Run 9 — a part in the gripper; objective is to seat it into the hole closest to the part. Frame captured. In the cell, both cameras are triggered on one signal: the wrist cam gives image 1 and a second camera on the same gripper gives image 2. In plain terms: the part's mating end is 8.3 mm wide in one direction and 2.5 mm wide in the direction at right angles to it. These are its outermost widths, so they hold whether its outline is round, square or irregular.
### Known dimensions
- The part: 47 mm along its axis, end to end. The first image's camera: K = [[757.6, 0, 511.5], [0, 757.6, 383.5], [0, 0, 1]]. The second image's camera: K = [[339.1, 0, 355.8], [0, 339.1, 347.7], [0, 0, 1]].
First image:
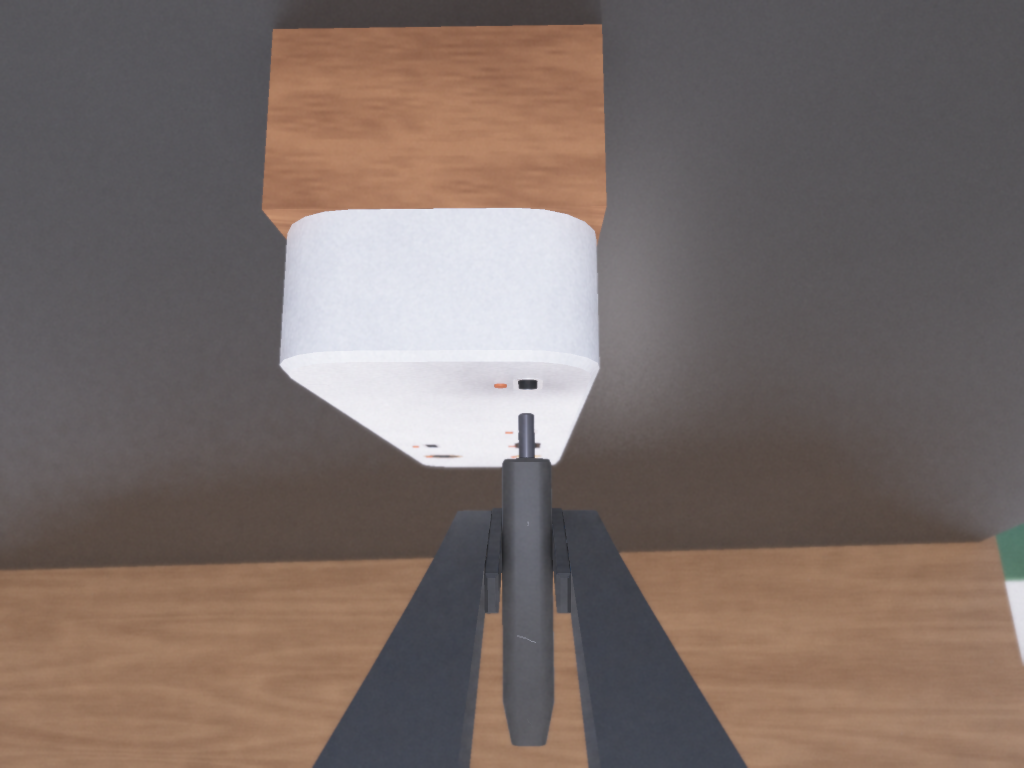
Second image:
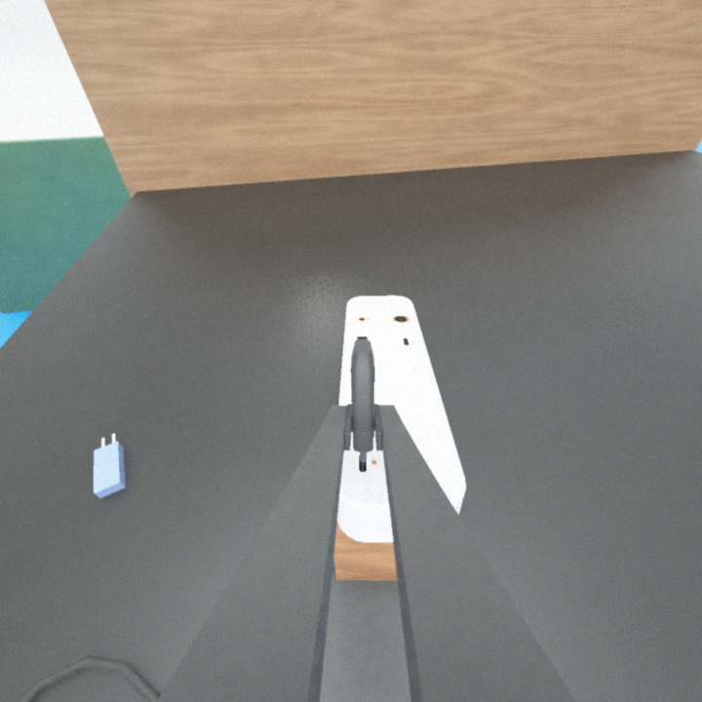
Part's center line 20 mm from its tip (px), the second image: (363, 413)
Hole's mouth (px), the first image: (527, 384)

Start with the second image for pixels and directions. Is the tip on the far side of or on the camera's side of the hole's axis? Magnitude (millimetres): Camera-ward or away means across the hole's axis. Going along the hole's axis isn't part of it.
0.0 mm
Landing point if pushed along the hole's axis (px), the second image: (363, 462)
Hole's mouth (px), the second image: (362, 462)
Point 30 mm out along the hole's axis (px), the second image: (362, 402)
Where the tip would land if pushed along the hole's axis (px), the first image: (526, 384)

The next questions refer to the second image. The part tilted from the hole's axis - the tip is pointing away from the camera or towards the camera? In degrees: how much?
0 deg

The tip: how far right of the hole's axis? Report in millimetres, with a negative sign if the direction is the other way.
+0.3

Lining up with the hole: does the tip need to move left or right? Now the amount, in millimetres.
0.3 mm left
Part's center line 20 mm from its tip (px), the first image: (527, 547)
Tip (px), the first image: (526, 416)
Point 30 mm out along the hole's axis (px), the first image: (528, 580)
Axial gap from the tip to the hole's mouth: 5.2 mm
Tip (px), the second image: (363, 453)
